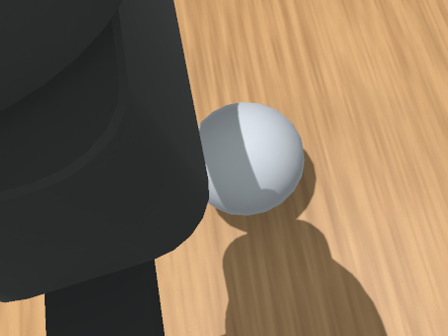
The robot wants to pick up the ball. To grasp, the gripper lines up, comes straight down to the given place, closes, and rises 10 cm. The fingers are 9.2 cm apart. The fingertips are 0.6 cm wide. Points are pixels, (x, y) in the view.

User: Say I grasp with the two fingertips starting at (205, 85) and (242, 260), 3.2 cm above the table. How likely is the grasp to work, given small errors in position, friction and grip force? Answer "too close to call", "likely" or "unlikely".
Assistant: too close to call
